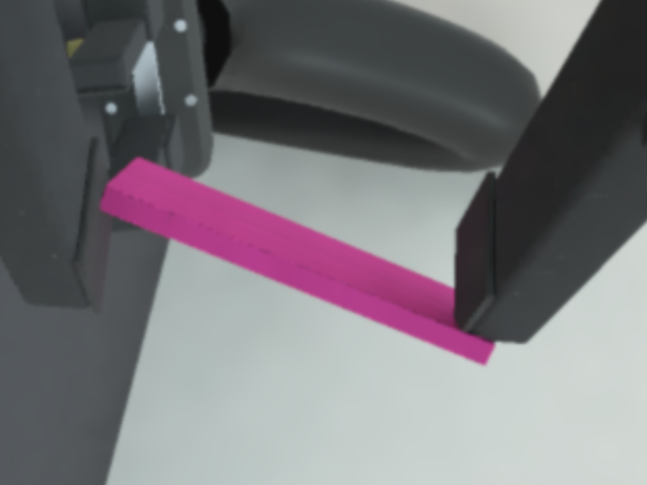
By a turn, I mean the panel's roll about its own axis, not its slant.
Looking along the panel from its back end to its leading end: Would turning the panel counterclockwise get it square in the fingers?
yes
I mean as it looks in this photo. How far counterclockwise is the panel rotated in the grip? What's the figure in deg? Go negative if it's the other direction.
-18
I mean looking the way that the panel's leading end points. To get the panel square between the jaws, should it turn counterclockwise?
yes
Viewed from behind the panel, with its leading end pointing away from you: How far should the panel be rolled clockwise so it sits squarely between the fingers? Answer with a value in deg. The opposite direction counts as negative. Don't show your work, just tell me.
-18
